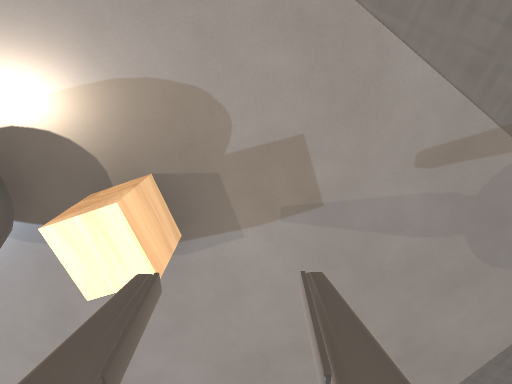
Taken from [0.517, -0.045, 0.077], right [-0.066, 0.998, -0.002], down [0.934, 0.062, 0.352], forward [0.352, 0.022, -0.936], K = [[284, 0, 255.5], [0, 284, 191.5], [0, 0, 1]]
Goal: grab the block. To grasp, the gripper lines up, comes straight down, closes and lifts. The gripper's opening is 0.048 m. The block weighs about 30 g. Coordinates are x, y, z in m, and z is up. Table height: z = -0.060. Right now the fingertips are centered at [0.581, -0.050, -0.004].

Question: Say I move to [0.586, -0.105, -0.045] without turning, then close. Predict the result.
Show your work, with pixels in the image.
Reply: Open fingertips: [75, 228] and [174, 227]
Their height above the table: 0.015 m
Way in: clear.
The fingers overlap it by 0.023 m from their tips.
Width at the pads: 0.038 m
Once gripped, the pads press on it about 15° from head-on.
Weight: about 30 g
Center of mass: [121, 232], 0.000 m horizontally from the middle of where it's gripped
The pads can hold that.
Answer: It's held firmly, and lifts cleanly.
